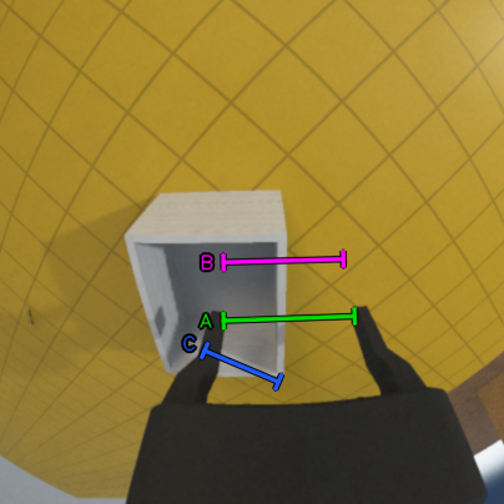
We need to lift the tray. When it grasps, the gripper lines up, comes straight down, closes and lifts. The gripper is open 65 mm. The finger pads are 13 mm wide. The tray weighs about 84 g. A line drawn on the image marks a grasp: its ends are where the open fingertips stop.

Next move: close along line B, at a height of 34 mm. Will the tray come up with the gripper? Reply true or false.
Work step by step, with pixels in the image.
Open fingertips: [223, 262] and [343, 259]
Way in: clear.
The fingers overlap it by 22 mm from their tips.
Width at the pads: 3 mm
Once gripped, the pads press on it head-on.
Weight: about 84 g
Center of mass: [220, 282], 41 mm horizontally from the middle of where it's gripped
The pads can hold that.
Answer: true
